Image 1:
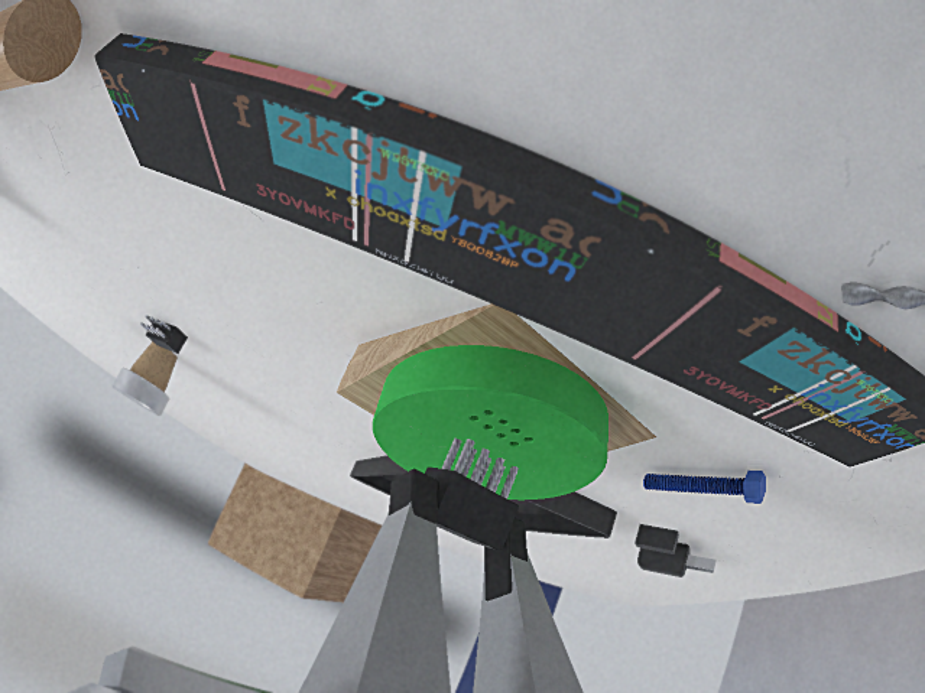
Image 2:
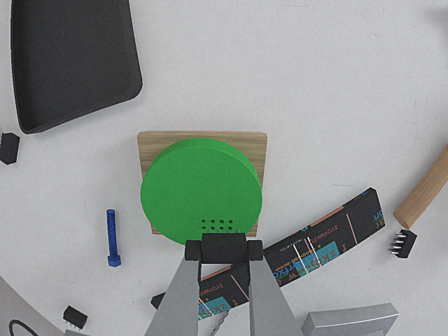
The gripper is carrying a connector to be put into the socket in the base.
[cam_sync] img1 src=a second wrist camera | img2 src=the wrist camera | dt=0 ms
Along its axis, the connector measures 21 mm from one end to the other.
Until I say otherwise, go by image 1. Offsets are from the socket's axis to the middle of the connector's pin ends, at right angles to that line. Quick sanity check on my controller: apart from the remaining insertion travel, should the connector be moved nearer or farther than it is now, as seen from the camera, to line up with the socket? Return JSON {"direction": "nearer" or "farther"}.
{"direction": "farther"}

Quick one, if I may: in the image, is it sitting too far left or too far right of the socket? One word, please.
left

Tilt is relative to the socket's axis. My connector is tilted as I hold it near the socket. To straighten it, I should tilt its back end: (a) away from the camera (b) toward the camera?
b

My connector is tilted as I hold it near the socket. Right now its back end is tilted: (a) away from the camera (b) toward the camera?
a

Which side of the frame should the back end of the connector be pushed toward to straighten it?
Right

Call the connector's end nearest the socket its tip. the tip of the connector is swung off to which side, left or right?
right
